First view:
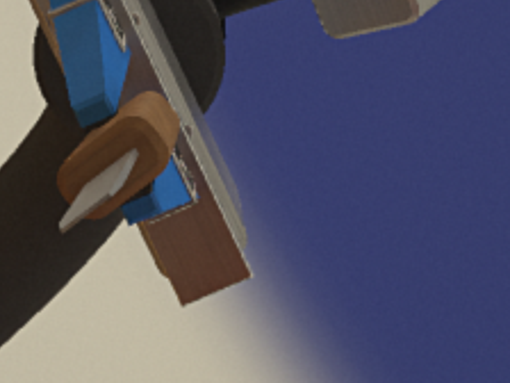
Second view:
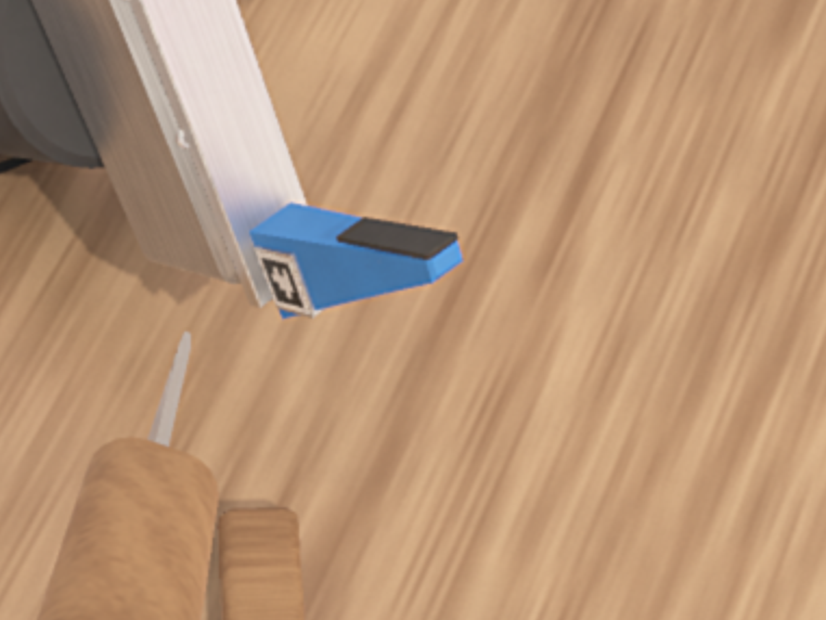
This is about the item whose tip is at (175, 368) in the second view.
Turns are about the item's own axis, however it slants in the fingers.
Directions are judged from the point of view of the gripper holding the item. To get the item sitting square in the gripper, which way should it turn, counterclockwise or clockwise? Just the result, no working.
counterclockwise
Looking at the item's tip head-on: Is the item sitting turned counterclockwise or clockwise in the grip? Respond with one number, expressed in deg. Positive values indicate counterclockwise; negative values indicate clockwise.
13
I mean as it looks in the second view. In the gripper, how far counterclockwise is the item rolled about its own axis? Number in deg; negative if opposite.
-13
